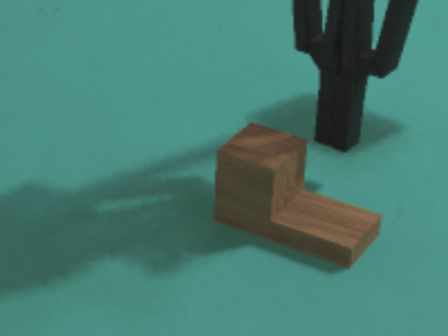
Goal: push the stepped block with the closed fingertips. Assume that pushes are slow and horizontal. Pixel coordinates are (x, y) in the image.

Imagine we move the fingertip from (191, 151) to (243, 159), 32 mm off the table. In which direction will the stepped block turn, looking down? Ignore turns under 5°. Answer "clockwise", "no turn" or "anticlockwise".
no turn
